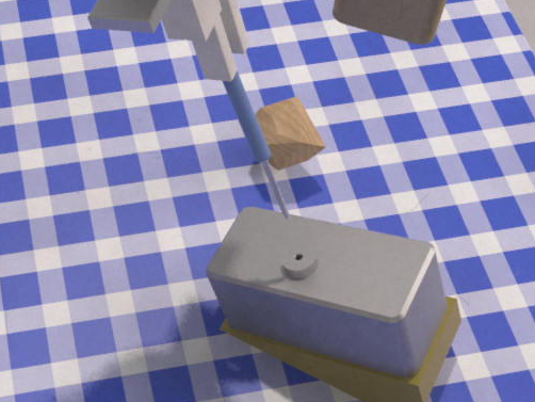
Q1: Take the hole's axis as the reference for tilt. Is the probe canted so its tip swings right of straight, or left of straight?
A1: Right

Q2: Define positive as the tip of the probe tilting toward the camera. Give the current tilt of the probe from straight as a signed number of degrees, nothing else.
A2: 11

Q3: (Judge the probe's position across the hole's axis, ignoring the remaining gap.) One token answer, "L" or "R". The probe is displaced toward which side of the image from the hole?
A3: R

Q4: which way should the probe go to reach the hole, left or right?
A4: left

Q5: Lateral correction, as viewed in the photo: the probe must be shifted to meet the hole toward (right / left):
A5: Left
